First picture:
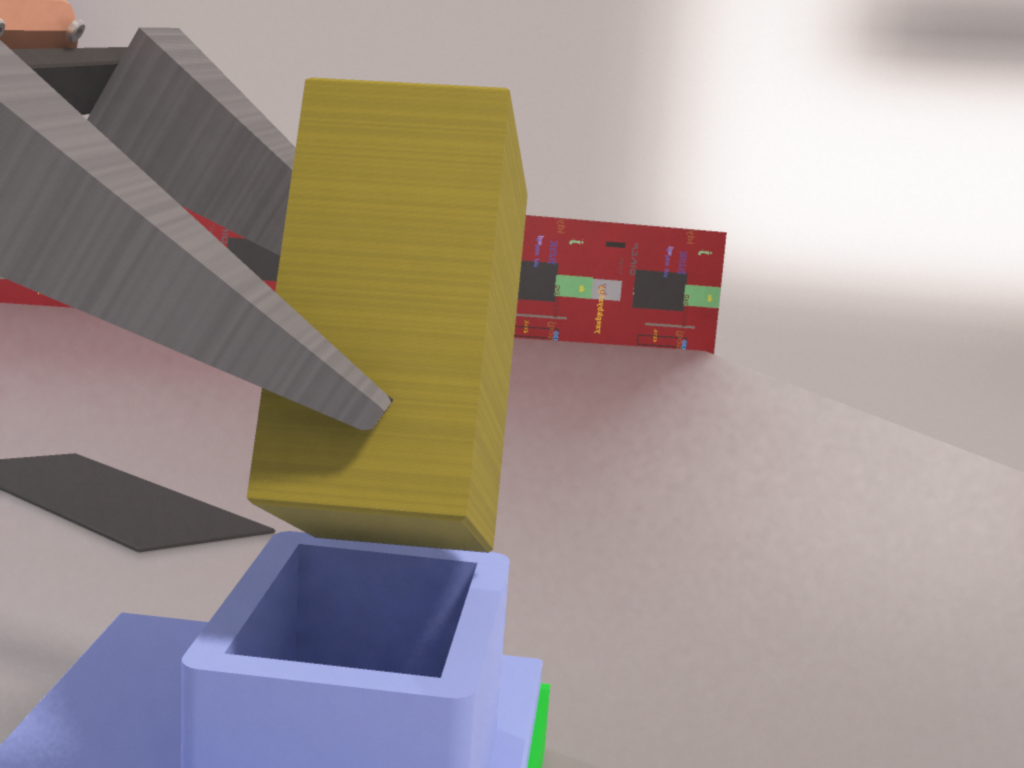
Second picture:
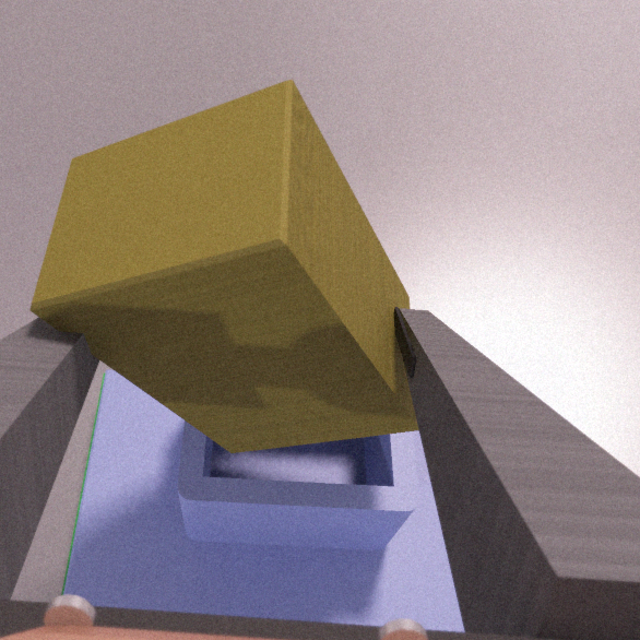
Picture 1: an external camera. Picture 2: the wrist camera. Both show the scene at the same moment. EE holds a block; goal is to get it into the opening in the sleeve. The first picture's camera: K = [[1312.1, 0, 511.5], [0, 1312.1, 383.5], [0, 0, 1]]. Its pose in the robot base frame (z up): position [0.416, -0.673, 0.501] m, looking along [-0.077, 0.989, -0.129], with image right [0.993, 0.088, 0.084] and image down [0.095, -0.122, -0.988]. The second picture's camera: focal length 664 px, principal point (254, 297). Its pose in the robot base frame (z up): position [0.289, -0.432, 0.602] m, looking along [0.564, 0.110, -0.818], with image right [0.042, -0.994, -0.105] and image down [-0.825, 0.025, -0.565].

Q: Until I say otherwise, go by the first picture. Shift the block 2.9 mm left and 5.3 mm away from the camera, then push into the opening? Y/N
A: No. Tilt the block's rear end 4.0° left and 28.1° towards the camera, pivoting on its tip. Then make that move, and push it straight in.
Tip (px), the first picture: (380, 530)
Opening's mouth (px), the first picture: (362, 603)
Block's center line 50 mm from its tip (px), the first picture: (409, 283)
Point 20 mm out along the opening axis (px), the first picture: (366, 510)
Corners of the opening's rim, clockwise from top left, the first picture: (298, 543), (477, 562), (440, 678), (224, 653)
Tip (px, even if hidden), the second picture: (321, 376)
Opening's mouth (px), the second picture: (298, 415)
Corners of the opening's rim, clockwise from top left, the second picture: (213, 351), (384, 360), (394, 486), (202, 476)
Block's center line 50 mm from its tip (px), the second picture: (237, 280)
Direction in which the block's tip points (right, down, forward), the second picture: [0.45, 0.51, 0.74]
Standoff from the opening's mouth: 18.0 mm
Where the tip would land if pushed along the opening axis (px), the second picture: (314, 404)
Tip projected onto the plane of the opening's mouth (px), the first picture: (376, 616)
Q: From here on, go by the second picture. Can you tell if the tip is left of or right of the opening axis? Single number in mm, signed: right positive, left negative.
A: 3.8
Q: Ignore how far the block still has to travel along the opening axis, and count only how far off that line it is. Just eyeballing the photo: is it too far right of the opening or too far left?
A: It's too far right.
